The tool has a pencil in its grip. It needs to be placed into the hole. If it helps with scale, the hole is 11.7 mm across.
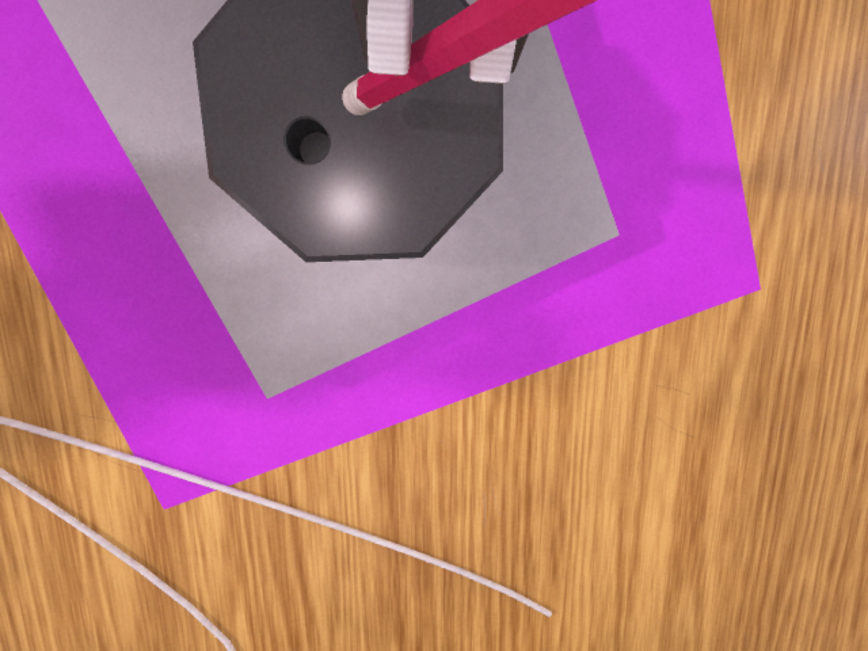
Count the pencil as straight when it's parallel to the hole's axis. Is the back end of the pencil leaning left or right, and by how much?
Right, 19°
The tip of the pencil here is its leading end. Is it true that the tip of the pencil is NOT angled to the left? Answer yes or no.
no
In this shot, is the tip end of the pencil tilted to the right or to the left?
It's tilted to the left.
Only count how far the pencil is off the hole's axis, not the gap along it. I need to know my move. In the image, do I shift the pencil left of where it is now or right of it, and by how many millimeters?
Left of it, 13.9 mm
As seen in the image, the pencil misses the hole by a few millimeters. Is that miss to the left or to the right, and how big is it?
To the right, 13.9 mm
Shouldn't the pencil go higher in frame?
No
